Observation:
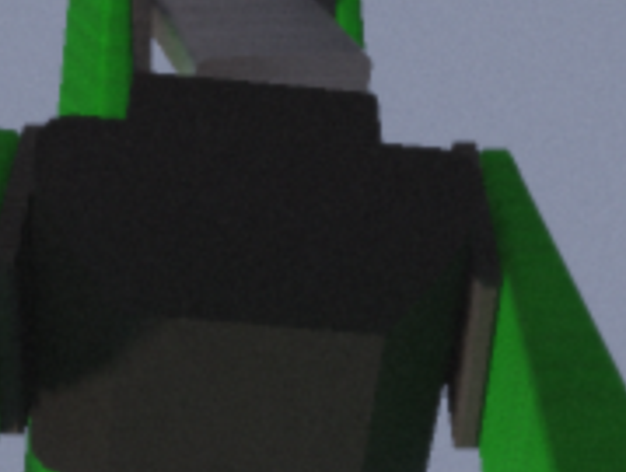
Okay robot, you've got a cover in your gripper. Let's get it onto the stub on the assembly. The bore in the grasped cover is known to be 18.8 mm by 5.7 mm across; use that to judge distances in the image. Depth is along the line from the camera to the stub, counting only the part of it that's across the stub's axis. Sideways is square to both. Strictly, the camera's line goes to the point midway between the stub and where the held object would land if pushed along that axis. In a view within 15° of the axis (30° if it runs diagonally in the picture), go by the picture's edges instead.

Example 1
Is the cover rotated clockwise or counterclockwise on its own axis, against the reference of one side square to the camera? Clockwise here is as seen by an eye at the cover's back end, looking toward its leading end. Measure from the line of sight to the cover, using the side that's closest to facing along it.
Clockwise

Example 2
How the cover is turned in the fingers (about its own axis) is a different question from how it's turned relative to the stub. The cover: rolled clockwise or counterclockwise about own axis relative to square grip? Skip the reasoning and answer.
Clockwise

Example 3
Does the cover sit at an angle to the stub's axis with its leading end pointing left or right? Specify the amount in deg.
Right, 17°

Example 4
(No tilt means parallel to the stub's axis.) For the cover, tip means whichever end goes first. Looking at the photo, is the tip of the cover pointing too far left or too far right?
It's pointing too far right.

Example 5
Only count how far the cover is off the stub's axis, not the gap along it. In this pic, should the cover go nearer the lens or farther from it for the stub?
Farther

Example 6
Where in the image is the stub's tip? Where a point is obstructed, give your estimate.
(284, 79)

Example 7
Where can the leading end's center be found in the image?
(251, 125)

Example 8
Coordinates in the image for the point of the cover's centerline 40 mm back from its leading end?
(241, 395)

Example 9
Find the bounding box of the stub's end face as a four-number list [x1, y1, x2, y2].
[192, 51, 374, 109]

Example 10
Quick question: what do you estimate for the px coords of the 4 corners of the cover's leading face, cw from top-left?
(132, 68), (379, 91), (365, 180), (127, 158)

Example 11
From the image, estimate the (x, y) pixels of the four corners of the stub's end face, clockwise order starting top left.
(196, 58), (374, 51), (367, 100), (192, 109)

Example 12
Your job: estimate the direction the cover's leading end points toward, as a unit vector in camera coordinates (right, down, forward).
[-0.01, -0.58, 0.82]

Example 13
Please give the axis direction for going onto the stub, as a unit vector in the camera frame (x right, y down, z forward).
[-0.34, -0.52, 0.79]

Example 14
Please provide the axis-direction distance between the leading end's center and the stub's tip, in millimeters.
9.3 mm

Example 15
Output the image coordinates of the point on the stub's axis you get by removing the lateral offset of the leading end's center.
(316, 120)

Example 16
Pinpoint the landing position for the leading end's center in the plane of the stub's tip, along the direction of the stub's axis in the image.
(222, 84)

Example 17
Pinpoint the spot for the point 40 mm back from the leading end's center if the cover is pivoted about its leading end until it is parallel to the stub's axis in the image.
(419, 361)
